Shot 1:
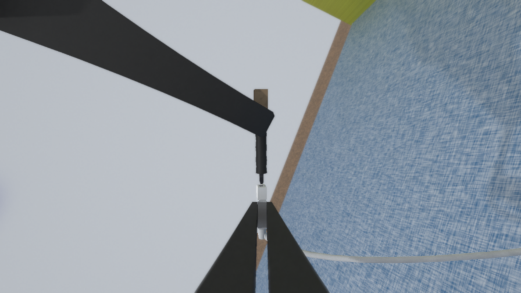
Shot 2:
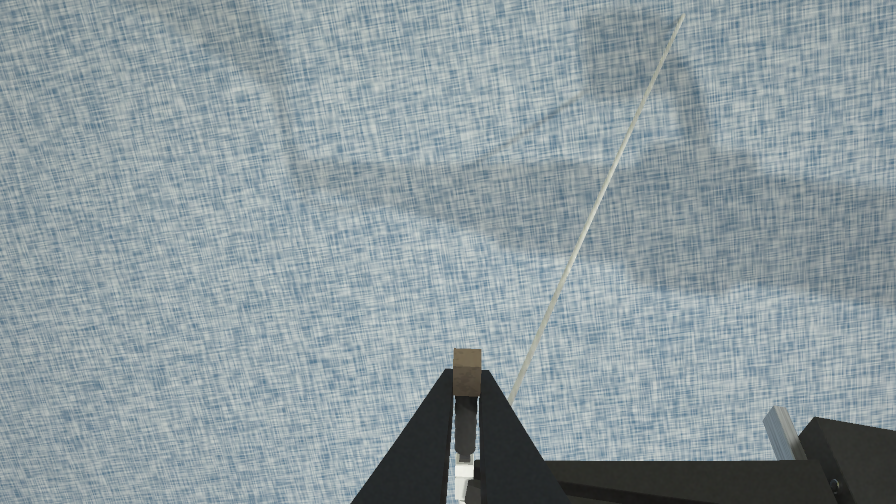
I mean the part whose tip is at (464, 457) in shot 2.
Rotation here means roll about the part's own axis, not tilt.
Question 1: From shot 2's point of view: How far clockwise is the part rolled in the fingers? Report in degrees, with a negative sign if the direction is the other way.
0

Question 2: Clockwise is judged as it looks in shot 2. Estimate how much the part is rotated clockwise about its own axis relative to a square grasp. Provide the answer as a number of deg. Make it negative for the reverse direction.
0

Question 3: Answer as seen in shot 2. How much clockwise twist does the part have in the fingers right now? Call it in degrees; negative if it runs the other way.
0
